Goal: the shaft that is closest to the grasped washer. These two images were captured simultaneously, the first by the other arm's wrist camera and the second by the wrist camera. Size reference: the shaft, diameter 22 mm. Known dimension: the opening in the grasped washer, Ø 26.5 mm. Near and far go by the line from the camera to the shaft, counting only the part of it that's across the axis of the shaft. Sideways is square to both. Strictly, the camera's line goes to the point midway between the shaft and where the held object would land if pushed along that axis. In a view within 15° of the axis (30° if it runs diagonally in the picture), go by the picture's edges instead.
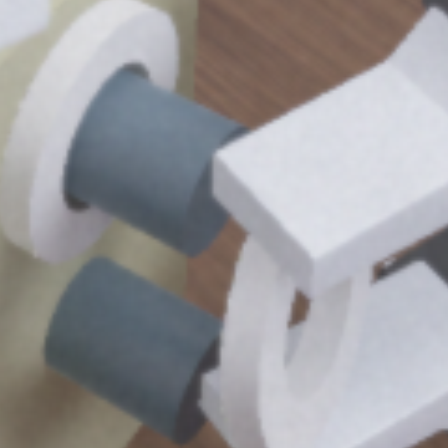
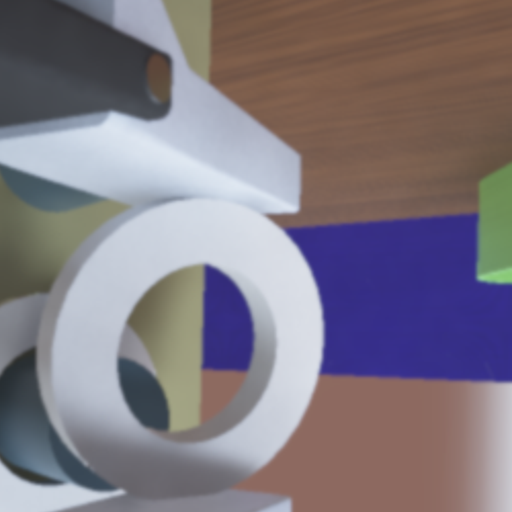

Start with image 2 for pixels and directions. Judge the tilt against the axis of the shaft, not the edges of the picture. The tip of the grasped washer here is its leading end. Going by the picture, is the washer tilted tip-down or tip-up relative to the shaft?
tip-up

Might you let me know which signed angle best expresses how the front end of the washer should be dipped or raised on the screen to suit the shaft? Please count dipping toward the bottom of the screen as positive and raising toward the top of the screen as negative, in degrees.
+11°

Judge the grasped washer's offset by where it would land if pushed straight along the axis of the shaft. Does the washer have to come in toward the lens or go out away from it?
in

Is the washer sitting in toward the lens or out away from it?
out

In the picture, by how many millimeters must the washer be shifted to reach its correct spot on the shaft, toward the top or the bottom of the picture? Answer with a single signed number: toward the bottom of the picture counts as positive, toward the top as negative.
+13.1 mm

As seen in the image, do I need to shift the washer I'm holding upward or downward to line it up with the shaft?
downward

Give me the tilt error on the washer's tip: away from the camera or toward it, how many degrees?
Away from the camera, 4°

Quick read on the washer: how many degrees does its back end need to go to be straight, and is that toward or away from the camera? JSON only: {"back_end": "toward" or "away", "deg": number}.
{"back_end": "away", "deg": 4}
